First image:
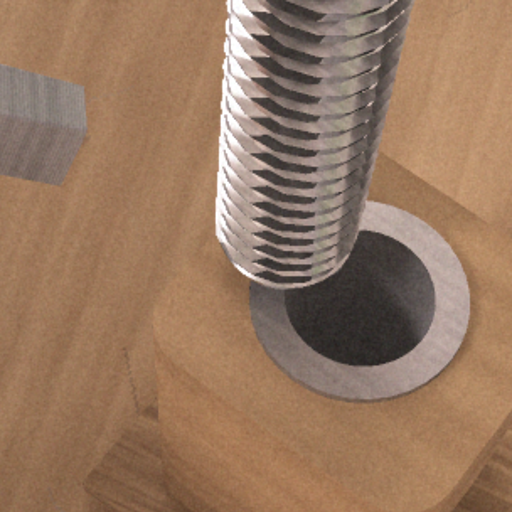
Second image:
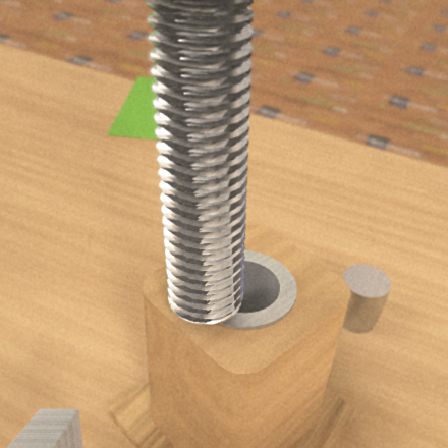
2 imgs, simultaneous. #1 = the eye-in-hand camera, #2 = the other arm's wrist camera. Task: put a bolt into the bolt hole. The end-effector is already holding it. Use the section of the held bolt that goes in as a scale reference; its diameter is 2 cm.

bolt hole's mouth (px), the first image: (360, 296)
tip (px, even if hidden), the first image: (285, 231)
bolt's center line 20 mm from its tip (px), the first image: (298, 145)
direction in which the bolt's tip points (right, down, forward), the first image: [-0.05, 0.37, 0.93]
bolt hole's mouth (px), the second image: (243, 285)
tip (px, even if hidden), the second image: (206, 299)
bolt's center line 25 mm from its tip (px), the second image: (204, 224)
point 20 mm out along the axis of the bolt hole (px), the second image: (248, 230)
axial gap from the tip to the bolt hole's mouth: 2.8 mm
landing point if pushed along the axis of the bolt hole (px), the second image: (205, 307)
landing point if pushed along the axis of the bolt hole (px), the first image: (284, 241)
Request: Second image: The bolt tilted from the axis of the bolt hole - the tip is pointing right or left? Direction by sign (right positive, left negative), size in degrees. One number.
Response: 2
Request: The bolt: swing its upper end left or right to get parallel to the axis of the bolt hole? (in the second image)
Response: right
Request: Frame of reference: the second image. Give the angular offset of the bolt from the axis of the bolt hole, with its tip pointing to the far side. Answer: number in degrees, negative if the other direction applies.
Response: -1
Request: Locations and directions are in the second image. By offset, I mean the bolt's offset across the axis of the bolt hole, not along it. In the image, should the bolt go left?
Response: No
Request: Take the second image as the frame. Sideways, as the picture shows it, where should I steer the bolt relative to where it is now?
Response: Further right
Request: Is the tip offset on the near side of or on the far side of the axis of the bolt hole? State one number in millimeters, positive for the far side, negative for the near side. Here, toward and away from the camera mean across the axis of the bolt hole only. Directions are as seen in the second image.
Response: -9.2
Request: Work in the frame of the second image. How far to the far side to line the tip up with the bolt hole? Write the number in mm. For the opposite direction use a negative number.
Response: 9.2
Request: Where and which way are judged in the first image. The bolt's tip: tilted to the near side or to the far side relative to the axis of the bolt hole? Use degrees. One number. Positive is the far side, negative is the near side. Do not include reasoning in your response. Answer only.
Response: -2
